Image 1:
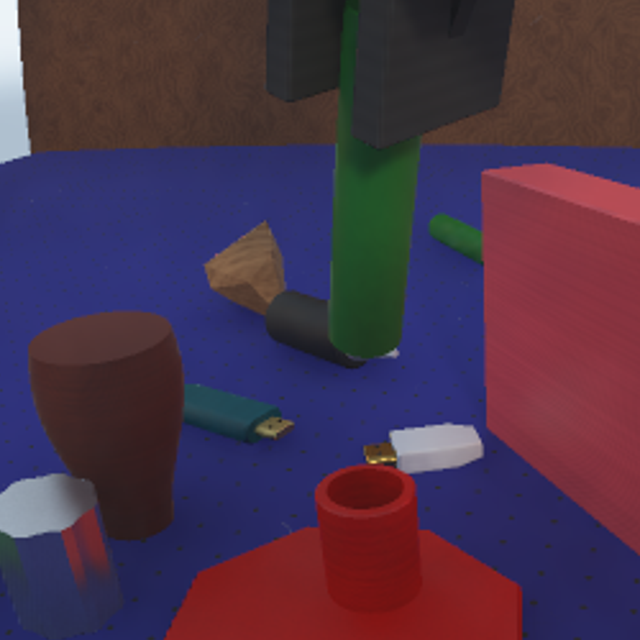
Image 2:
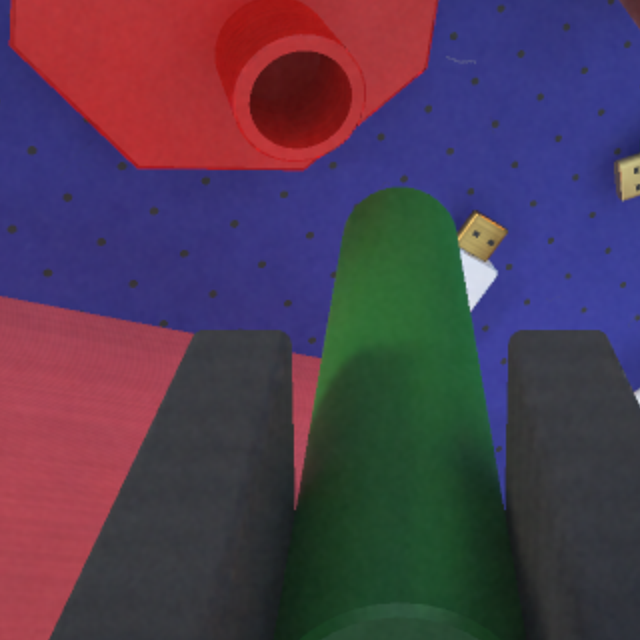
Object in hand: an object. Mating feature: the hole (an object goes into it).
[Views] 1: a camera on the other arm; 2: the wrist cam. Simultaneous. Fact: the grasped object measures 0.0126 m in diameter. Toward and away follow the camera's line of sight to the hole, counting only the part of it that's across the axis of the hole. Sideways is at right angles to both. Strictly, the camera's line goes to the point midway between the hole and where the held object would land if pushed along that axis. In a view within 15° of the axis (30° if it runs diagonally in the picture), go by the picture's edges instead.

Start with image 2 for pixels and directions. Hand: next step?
Swing the object's rear end 12° right and 15° to the far side, pivoting on its tip. Move the object 1.3 mm left and 9.7 mm to the near side. Then slide it straight in.
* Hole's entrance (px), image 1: (365, 488)
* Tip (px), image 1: (365, 334)
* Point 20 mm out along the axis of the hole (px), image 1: (356, 384)
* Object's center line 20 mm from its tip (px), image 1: (371, 236)
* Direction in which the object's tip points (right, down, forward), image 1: [-0.12, 0.82, 0.56]
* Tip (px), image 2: (400, 242)
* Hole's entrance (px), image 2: (301, 100)
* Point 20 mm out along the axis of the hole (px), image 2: (338, 162)
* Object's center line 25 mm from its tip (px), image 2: (400, 358)
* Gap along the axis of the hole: 25.0 mm
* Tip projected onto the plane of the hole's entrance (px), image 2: (344, 152)
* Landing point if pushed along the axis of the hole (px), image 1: (374, 460)

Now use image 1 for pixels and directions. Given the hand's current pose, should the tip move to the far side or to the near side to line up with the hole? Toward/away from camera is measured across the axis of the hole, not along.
Near side

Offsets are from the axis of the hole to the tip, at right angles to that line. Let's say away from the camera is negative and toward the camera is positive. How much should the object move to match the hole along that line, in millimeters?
+9.6 mm
